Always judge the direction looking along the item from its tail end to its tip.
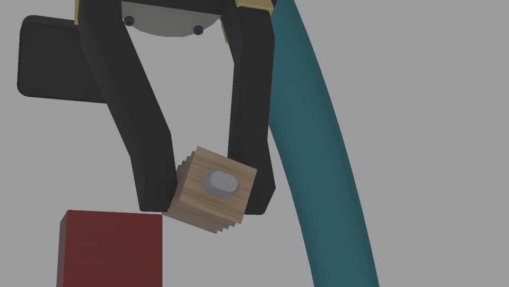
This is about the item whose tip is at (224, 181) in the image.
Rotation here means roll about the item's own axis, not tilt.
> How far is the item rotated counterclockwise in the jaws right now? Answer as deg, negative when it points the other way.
18.2
